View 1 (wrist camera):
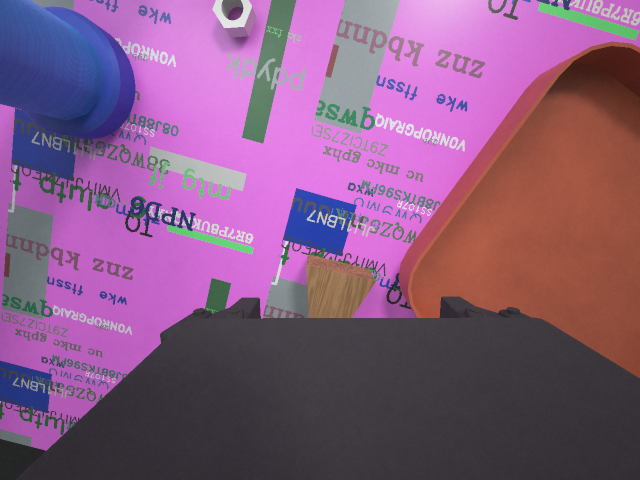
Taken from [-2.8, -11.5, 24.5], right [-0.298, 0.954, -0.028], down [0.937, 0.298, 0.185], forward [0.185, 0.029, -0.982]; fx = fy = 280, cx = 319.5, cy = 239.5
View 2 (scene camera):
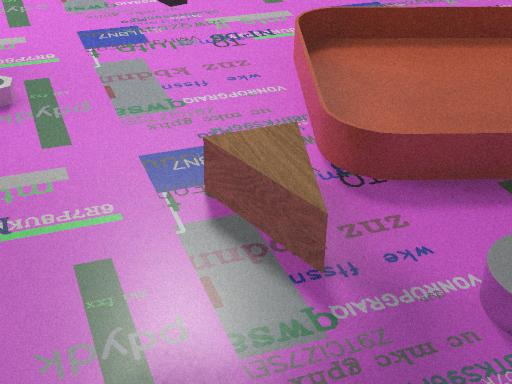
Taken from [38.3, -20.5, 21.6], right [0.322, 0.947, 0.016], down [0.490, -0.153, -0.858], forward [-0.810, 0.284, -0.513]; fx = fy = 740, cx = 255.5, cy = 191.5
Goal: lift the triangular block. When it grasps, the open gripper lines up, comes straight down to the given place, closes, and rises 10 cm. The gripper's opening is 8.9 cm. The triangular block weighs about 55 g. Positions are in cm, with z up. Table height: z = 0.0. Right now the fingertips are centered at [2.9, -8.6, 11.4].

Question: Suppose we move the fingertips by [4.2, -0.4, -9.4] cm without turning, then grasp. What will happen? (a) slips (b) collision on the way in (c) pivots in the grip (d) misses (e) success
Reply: e
